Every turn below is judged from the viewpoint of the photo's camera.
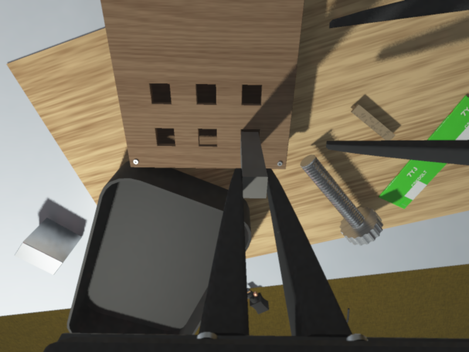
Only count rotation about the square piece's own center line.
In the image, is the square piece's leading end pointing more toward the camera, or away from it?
away
